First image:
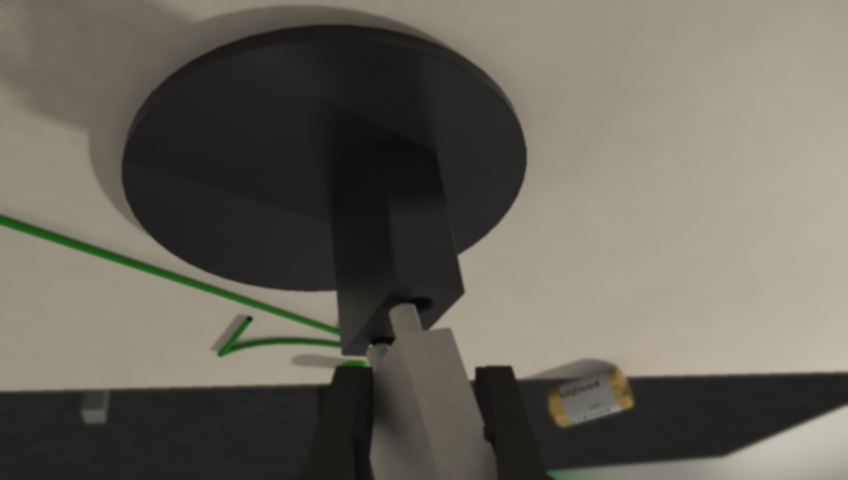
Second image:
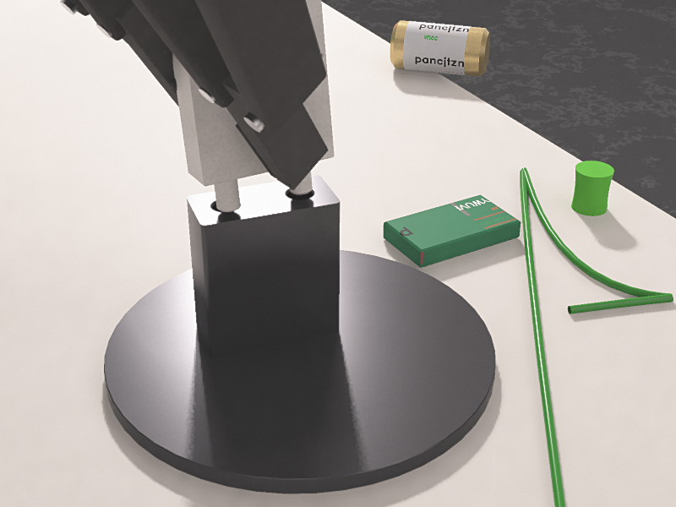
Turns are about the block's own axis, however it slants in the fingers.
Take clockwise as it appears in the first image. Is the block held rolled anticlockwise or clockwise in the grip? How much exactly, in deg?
Clockwise, 20 degrees

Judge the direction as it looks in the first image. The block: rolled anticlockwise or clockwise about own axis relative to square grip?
Clockwise

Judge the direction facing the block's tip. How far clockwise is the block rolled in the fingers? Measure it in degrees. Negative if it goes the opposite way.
-20

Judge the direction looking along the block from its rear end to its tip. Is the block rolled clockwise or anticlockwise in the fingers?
Clockwise

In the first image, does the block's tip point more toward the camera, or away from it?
Away

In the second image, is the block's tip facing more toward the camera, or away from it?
Away
